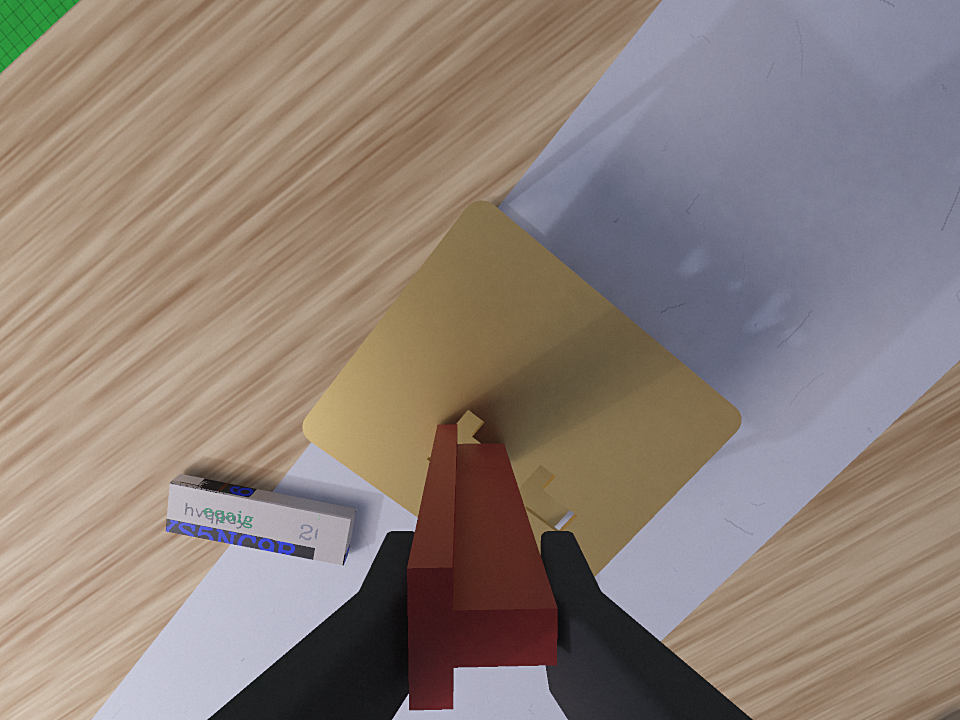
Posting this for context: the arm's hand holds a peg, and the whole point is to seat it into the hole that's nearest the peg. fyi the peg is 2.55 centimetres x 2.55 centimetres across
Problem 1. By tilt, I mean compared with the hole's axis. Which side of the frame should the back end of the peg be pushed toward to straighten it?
Left
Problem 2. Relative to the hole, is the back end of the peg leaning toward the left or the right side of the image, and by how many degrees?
Toward the right side, 2 degrees
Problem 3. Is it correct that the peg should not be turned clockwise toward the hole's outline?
No
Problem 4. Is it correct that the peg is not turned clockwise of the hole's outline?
Yes
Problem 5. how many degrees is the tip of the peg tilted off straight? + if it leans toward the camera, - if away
-9°
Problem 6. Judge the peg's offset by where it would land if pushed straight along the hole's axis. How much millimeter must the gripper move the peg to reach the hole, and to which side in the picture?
0.9 mm to the right
